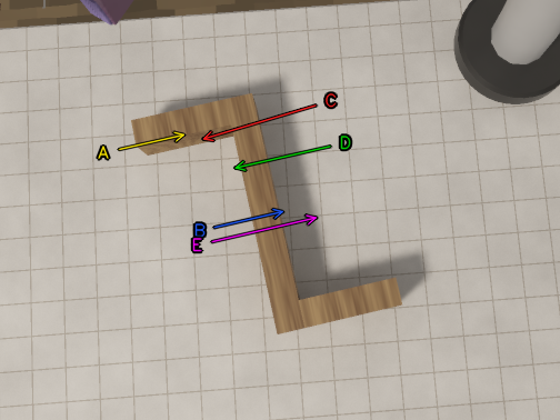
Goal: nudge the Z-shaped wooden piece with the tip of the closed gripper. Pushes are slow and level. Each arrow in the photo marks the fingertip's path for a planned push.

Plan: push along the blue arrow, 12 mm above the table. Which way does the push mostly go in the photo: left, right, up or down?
right

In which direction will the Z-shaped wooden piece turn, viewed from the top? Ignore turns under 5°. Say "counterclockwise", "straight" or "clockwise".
straight
